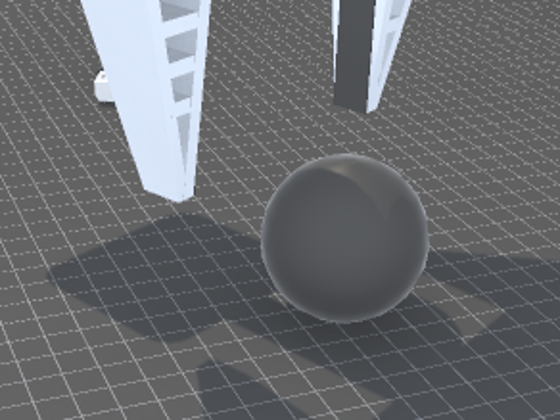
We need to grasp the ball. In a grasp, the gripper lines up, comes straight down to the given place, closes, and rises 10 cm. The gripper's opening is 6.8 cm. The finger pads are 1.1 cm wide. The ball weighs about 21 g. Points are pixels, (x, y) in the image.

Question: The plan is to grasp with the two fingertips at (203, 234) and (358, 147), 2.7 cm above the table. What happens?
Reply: It slips out as the fingers close.
